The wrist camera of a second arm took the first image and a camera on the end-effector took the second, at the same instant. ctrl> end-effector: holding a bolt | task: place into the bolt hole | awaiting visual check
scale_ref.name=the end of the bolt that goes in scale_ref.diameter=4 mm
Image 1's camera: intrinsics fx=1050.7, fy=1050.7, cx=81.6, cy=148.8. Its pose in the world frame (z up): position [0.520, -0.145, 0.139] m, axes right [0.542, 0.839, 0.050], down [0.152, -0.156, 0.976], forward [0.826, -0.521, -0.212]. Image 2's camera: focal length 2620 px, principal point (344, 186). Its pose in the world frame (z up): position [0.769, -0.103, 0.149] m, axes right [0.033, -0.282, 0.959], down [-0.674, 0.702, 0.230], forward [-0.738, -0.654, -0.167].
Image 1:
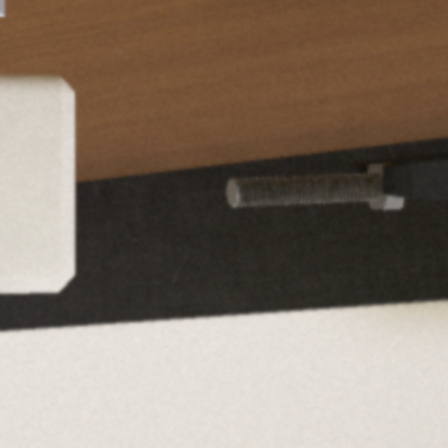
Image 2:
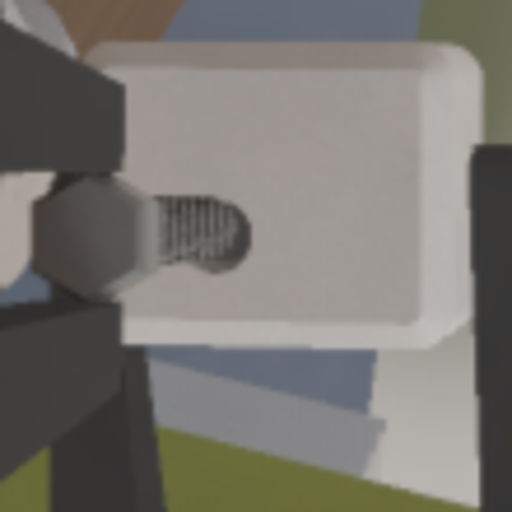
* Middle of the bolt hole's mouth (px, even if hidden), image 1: (65, 158)
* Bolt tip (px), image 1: (231, 192)
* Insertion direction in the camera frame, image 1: [-0.98, 0.00, -0.19]
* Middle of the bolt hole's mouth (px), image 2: (215, 236)
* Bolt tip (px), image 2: (206, 226)
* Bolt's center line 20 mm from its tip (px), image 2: (111, 235)
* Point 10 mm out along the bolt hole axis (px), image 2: (181, 245)
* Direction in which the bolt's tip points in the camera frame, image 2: [0.20, -0.01, 0.98]
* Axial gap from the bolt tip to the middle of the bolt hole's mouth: 23 mm
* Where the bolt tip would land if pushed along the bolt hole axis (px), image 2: (281, 208)
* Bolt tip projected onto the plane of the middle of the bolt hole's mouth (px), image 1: (63, 194)
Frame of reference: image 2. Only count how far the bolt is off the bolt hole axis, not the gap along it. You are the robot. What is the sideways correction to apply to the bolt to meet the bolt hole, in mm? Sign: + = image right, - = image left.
-5 mm
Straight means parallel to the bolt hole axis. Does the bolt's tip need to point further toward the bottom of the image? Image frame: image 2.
No
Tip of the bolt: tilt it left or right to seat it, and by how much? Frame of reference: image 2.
Left by 1.8°
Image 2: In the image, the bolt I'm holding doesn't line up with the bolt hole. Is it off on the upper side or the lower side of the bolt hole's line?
upper
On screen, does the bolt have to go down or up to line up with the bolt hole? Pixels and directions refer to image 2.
Down
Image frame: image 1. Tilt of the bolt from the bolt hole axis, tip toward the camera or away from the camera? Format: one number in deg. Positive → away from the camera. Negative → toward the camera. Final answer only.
-1.8
